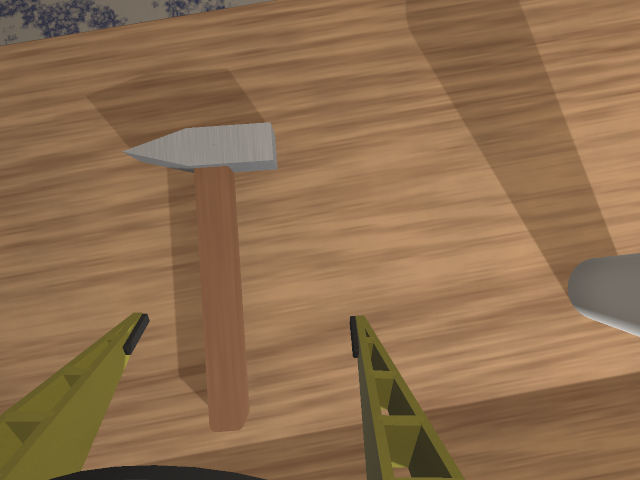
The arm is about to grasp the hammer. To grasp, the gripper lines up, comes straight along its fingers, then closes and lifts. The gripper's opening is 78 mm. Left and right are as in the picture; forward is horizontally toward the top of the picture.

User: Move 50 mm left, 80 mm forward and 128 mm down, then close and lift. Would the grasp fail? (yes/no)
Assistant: no

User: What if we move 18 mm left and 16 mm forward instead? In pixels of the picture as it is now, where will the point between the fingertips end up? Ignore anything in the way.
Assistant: [203, 277]

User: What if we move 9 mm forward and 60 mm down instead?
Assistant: [270, 282]

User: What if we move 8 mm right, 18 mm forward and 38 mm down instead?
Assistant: [280, 267]

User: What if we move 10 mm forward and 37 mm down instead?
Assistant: [264, 283]

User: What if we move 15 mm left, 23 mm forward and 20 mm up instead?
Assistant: [194, 259]

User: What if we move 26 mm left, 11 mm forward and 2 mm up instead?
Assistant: [181, 289]

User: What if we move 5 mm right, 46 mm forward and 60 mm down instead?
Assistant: [278, 217]

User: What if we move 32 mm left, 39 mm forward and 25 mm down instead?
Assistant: [191, 223]
